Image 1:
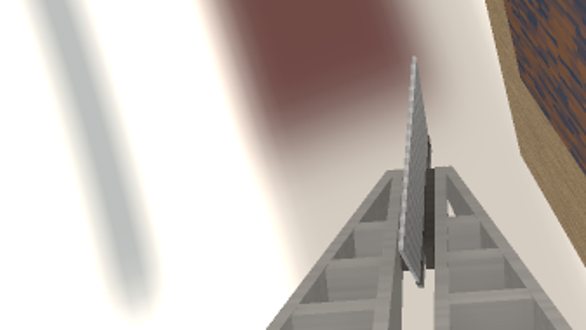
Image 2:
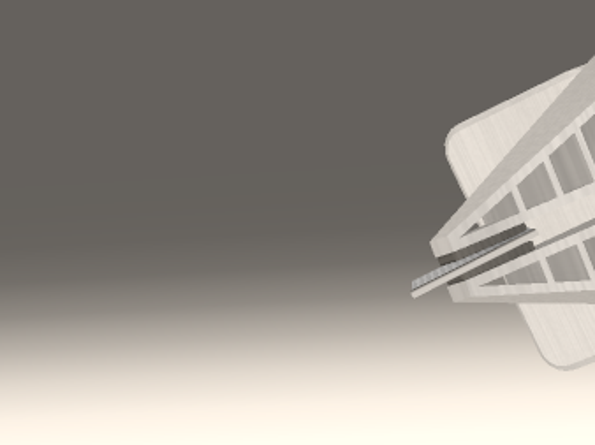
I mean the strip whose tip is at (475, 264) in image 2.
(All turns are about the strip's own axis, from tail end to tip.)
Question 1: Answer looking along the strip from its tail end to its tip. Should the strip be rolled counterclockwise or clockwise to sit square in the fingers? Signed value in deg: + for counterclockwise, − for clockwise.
+6.1
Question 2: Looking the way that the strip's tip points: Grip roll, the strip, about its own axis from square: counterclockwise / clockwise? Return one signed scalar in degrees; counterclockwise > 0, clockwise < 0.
-6.1
